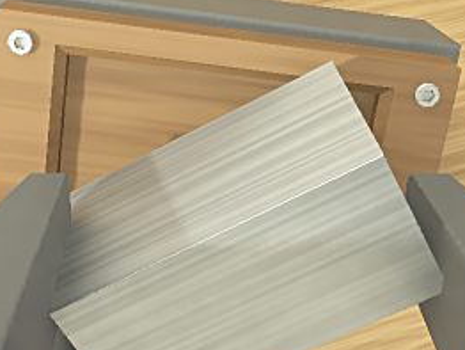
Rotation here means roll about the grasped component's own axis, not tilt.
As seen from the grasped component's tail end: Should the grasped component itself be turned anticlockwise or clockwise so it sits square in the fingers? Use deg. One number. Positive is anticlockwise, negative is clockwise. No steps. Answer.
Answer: -28
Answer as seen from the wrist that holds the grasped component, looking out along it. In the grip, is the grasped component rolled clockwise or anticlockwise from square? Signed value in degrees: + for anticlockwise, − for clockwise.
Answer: 28
